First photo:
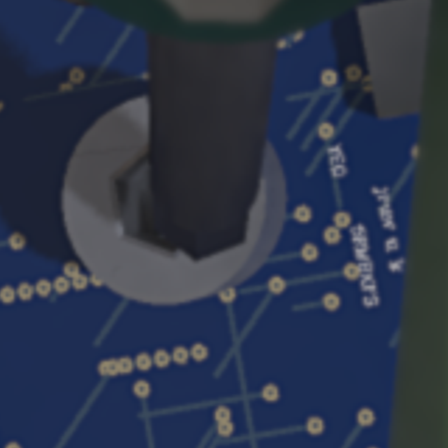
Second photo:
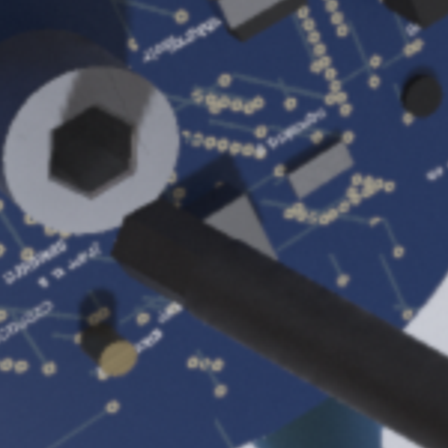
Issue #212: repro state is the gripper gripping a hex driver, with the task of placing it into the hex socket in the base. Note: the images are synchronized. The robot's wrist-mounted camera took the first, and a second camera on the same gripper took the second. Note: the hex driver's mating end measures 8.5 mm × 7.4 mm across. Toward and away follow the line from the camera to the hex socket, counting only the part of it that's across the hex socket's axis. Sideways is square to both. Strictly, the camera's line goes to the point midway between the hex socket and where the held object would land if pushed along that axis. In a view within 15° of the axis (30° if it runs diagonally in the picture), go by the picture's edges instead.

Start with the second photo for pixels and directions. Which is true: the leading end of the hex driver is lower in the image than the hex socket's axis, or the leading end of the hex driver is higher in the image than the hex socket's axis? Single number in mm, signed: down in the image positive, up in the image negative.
3.3

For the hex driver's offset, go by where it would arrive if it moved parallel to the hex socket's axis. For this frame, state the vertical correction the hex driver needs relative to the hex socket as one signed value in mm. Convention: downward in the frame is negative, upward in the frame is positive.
+3.3 mm

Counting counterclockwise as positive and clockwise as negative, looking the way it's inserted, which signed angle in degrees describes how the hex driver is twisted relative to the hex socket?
-17°

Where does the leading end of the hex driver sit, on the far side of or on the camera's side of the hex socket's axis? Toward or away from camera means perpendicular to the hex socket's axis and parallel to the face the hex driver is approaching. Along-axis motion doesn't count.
far side

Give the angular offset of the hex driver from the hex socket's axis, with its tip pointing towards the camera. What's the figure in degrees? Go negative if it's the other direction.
18

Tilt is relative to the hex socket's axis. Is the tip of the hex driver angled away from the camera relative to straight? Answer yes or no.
no
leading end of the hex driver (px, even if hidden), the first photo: [203, 212]
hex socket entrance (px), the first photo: [163, 198]
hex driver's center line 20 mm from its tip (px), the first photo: [207, 140]
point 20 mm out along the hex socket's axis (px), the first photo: [109, 199]
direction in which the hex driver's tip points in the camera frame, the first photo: [-0.03, 0.41, 0.91]
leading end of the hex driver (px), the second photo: [140, 234]
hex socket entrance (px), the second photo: [94, 151]
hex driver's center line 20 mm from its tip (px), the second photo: [299, 324]
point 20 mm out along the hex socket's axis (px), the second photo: [193, 231]
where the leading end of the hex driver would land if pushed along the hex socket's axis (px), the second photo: [99, 200]
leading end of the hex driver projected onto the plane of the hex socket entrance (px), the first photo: [223, 210]

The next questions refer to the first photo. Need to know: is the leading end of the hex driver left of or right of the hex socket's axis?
right

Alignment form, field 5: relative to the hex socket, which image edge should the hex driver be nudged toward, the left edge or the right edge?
Left edge
